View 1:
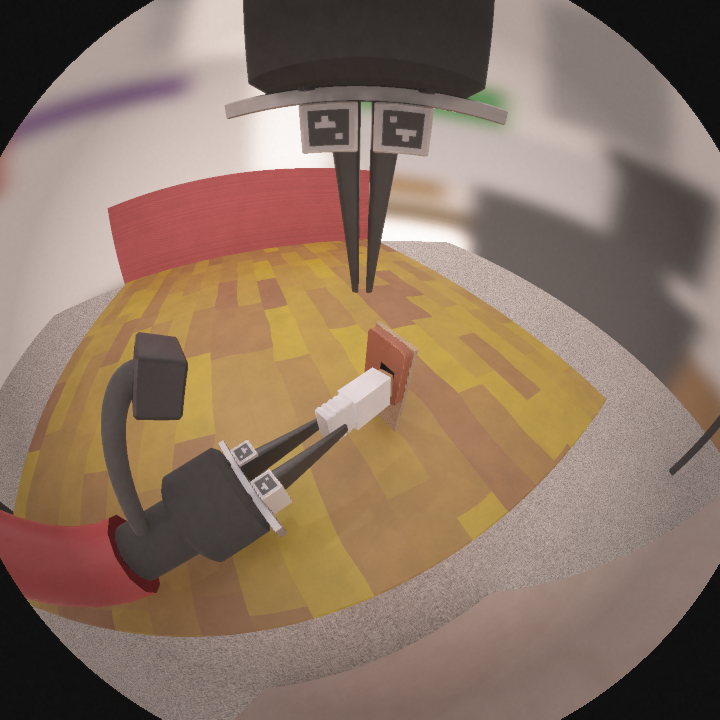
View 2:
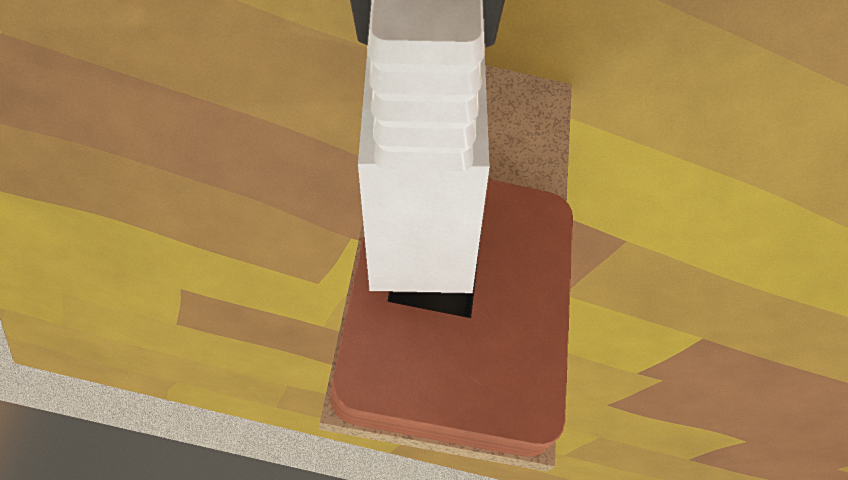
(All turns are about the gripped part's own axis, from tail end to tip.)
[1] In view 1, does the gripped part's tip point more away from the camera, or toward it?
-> away
